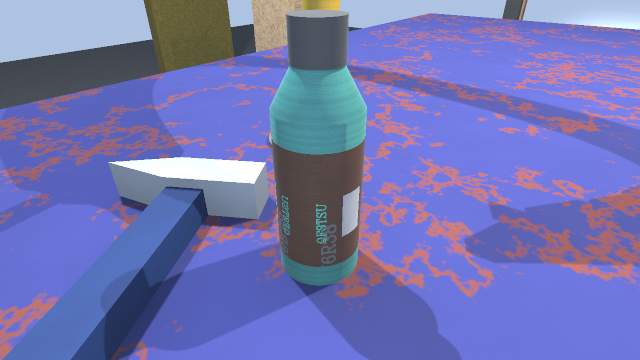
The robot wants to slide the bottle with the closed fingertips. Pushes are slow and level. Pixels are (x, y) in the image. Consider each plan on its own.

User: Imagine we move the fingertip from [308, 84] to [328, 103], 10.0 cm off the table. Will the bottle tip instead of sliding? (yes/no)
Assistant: yes

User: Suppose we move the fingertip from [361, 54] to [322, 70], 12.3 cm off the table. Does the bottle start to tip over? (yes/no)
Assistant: yes
